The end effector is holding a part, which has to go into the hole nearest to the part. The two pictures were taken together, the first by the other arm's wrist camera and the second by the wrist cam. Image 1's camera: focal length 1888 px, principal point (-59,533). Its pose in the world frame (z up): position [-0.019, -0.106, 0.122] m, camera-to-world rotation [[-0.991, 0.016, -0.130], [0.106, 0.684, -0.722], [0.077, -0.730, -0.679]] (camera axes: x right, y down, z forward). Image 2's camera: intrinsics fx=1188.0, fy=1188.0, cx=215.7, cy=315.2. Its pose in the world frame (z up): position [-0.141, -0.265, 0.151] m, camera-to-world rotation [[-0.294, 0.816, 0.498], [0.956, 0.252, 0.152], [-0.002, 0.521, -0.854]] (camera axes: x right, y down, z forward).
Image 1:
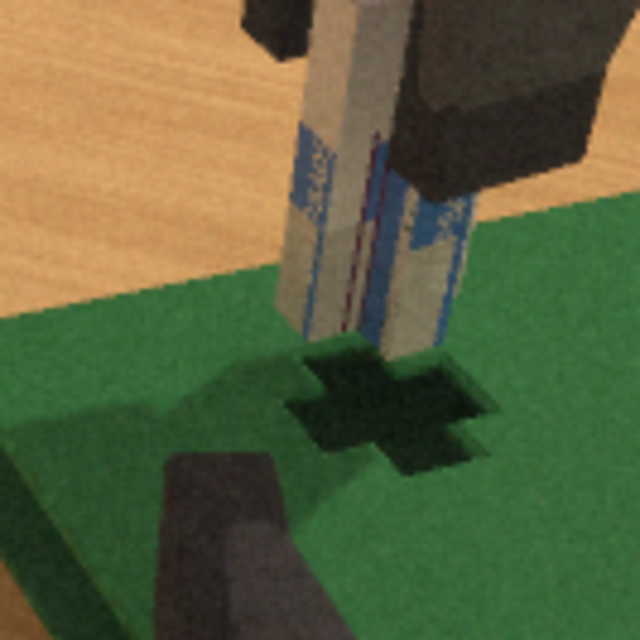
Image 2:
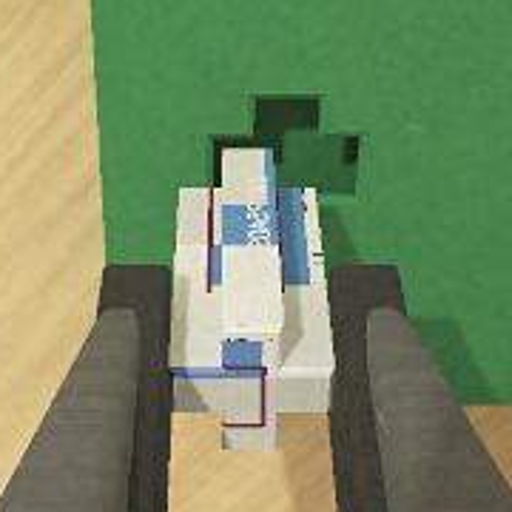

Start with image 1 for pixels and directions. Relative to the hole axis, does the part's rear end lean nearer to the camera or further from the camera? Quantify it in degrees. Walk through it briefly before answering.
If it were straight, the part would be seen about 56° from end-on
It's seen about 53° from end-on
Its rear end leans 56 - 53 = 3° nearer to the camera, so its leading end points further from the camera
Answer: 3 deg nearer

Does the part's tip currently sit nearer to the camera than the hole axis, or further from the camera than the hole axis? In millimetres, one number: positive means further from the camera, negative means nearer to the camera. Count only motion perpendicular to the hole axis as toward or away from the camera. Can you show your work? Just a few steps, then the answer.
Image 1: leading end at (365,306), hole at (387,401)
Image 2: leading end at (246,206), hole at (285,169)
Let g be the gap along the axis, d the offset away from image 1's camera, and s the offset to the right in image 1
s ≈ -4.4 mm
In image 1 it looks 7.9 mm out along the axis: 0.81 g + 0.59 d + 0.01 s = 7.9
In image 2 it looks 3.8 mm out along the axis: 0.42 g - 0.7 d - 0.58 s = 3.8
Solving: g = 7.7 mm, d = 2.9 mm
Answer: 2.9

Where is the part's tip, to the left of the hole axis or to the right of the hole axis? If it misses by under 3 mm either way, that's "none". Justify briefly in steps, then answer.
Leading end at (365,306), hole at (387,401)
Gap along the axis ≈ 7.8 mm
Pushed straight in, it lands at (347,372)
Its miss has a component of 47.0 px to the left
Scale that way ≈ 10.72 px/mm
Offset = 47.0 / 10.72 = 4.4 mm
Answer: left
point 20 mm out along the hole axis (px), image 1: (442,222)
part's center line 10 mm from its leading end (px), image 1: (381,217)
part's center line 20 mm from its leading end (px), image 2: (249,305)
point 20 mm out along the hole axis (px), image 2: (294,243)
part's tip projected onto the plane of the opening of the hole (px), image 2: (245,179)
